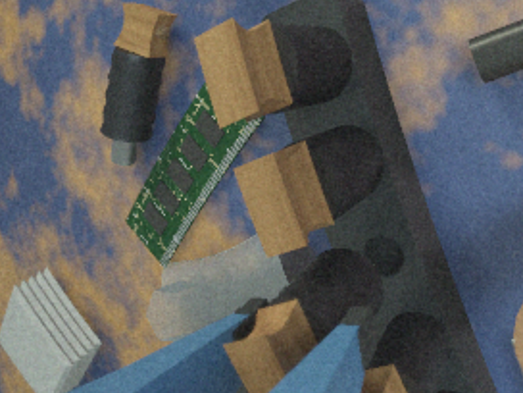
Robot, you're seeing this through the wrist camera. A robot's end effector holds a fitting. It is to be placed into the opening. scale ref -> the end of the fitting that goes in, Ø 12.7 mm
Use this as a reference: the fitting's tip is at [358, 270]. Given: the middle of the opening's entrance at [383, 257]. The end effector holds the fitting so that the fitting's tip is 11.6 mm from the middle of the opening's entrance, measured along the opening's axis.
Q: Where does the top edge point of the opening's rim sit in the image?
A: [380, 237]

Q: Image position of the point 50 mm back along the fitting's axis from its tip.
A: [295, 348]

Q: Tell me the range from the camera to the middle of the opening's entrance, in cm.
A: 19.0 cm

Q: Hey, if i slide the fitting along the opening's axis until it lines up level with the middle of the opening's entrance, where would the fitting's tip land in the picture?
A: [370, 257]

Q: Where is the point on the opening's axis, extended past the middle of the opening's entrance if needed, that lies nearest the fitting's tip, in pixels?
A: [372, 270]

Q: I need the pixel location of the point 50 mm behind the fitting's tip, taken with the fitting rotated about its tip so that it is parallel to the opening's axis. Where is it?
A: [292, 346]

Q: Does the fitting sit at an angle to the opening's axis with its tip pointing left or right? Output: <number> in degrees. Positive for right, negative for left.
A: -1

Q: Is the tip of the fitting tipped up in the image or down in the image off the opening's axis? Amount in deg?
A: Up, 1 degree

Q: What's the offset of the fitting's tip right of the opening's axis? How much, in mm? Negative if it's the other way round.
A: -5

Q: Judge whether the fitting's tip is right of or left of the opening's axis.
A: Left
